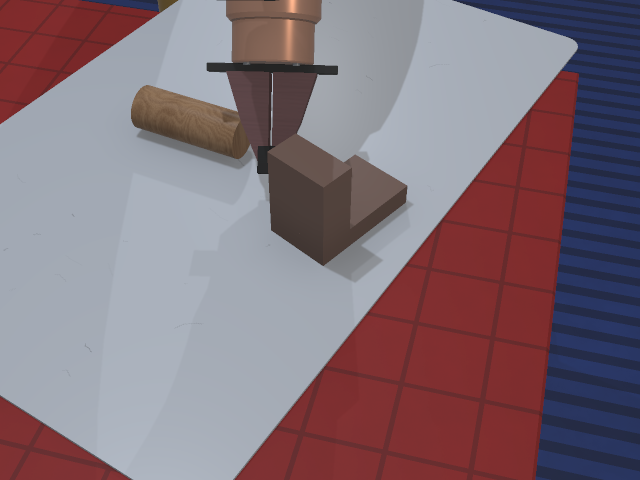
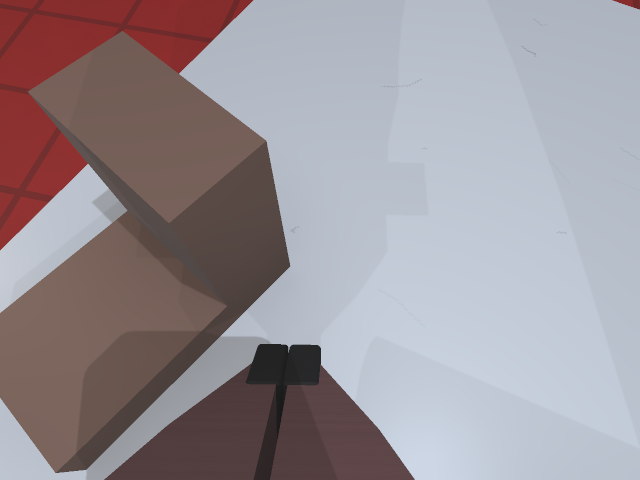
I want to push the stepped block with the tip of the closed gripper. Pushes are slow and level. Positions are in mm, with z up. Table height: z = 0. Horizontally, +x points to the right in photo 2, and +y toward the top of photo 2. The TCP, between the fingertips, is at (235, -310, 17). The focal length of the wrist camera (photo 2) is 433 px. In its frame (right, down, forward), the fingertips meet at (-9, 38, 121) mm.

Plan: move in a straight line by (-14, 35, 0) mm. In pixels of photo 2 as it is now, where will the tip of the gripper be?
(247, 261)

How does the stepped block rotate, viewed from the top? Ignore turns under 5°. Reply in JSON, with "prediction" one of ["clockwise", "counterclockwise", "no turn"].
{"prediction": "counterclockwise"}
